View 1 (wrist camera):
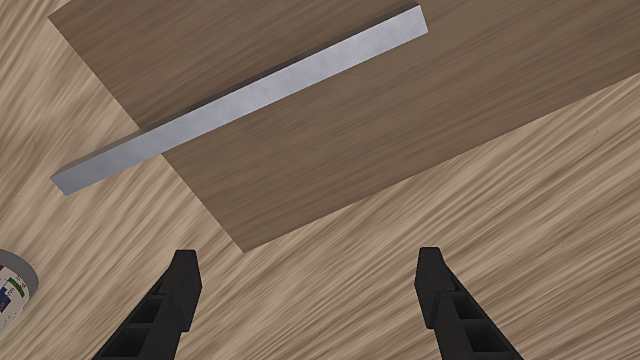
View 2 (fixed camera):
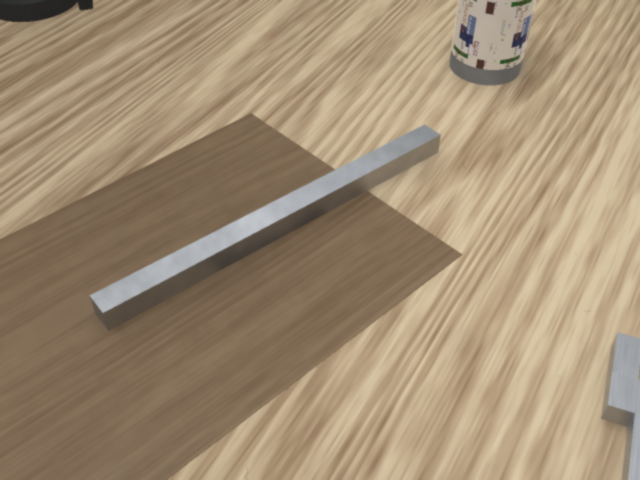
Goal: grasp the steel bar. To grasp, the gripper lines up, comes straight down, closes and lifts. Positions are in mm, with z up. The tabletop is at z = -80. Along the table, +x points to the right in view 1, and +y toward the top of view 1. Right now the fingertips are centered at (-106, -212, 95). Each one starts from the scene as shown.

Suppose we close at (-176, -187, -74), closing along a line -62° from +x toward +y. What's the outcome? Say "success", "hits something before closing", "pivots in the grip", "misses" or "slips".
hits something before closing

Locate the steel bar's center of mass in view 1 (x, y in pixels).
(225, 106)

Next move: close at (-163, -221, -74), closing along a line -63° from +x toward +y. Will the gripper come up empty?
No.

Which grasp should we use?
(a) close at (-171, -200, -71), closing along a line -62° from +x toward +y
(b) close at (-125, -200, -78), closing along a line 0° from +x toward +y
(a)

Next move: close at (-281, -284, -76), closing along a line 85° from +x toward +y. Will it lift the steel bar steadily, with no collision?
No.

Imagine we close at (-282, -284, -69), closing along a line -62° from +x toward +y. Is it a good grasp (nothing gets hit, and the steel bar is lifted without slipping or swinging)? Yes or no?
No
